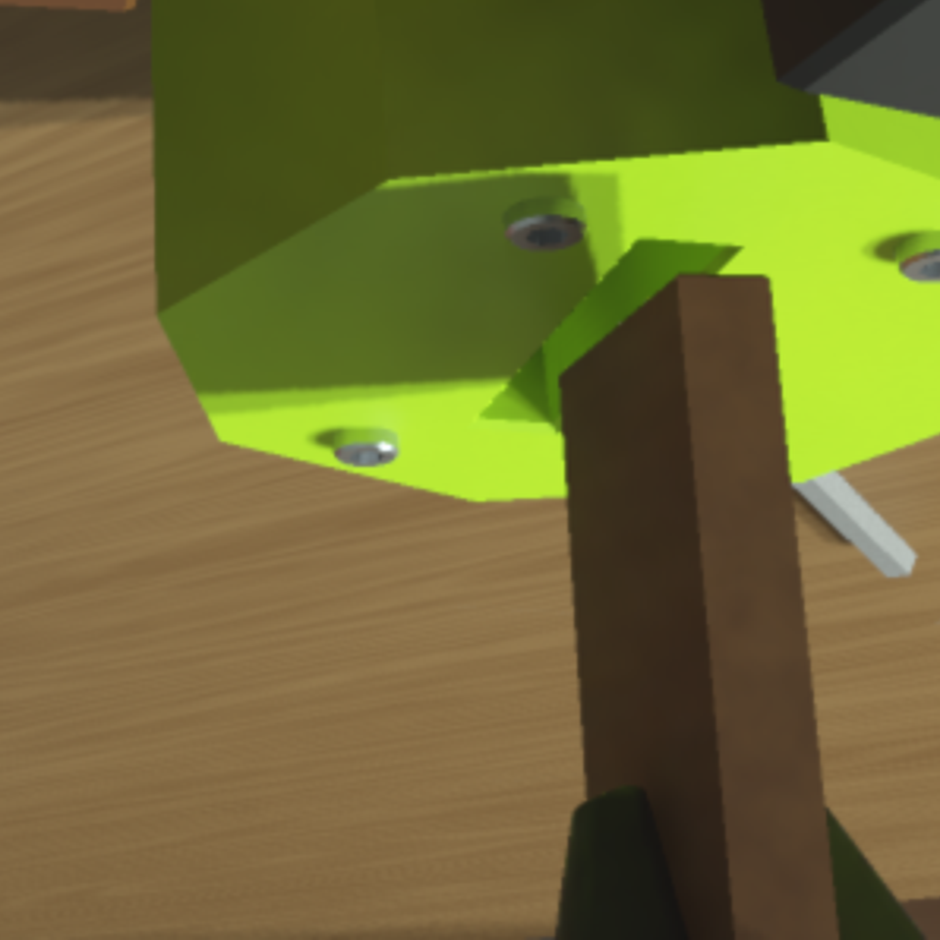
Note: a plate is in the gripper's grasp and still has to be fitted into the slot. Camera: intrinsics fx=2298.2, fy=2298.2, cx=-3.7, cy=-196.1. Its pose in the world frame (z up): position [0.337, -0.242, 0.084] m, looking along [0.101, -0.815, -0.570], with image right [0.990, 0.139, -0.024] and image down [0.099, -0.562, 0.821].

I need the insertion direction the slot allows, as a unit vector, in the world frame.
[0.00, 0.00, -1.00]
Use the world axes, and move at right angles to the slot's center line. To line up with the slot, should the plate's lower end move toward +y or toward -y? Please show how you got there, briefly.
Move to the right ≈ -3.4 mm, along [0.92, 0.40, 0.00]
Move further from the camera ≈ 9.3 mm, along [0.40, -0.92, 0.00]
y: -3.4 × 0.4 + 9.3 × -0.92 = -9.9 mm
Answer: -y
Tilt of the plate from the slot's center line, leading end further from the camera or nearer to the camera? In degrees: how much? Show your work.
If it were straight, the plate would be seen about 69° from end-on
It's seen about 79° from end-on
Its rear end leans 79 - 69 = 10° further from the camera, so its leading end points nearer to the camera
Answer: nearer, 10°
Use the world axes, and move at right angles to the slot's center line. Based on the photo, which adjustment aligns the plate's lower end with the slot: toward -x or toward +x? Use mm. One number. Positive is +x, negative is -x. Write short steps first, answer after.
Move to the right ≈ -3.4 mm, along [0.92, 0.40, 0.00]
Move further from the camera ≈ 9.3 mm, along [0.40, -0.92, 0.00]
x: -3.4 × 0.92 + 9.3 × 0.4 = 0.6 mm
Answer: 0.6
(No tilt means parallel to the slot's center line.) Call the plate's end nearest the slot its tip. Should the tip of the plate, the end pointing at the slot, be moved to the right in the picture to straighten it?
No
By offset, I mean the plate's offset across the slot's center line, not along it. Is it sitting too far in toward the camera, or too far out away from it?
Too far in toward the camera
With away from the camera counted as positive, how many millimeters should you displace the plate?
9.3 mm
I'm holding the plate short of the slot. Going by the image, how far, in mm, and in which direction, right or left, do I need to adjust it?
3.4 mm, left
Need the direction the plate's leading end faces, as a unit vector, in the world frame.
[-0.02, 0.19, -0.98]
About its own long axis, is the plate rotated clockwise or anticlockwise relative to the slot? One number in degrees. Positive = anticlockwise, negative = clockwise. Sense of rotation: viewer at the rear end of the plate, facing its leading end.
9
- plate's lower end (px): x=653, y=328
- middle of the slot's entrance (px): x=594, y=345
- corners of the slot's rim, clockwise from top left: x=643, y=242, x=732, y=249, x=552, y=431, x=477, y=425
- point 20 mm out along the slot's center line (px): x=640, y=697
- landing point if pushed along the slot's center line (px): x=645, y=278
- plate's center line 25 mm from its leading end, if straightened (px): x=724, y=816
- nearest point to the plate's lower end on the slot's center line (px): x=600, y=392
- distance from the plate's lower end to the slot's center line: 9.9 mm
